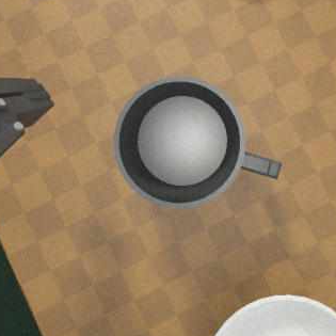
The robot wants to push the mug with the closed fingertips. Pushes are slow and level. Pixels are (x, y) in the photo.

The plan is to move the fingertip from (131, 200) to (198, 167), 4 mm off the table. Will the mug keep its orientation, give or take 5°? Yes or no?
No
